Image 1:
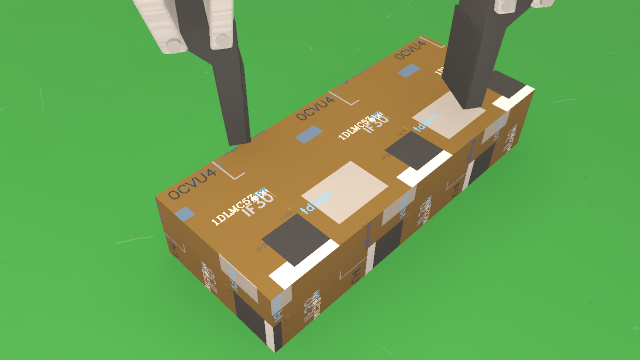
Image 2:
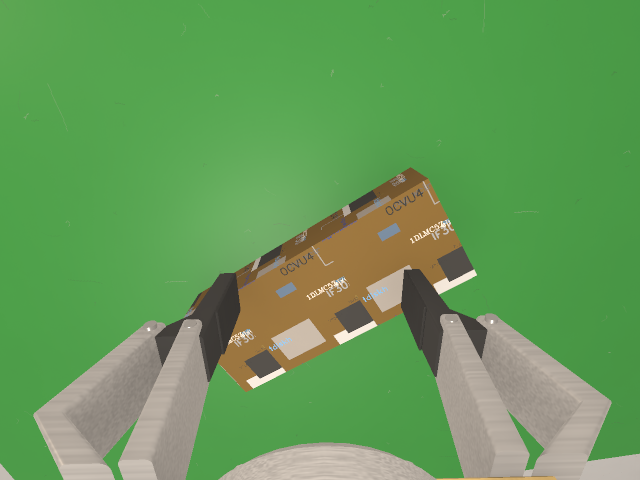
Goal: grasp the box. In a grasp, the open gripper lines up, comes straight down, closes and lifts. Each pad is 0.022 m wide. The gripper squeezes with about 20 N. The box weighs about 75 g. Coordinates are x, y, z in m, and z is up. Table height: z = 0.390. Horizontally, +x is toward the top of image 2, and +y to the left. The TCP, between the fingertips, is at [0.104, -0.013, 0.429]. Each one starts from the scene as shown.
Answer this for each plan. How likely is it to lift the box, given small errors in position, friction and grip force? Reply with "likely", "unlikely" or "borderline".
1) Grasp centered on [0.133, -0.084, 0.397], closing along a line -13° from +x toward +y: unlikely
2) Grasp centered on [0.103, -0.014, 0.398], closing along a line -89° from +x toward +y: unlikely
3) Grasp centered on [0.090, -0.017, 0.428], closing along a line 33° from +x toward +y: unlikely
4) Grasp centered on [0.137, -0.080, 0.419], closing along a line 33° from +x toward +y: borderline
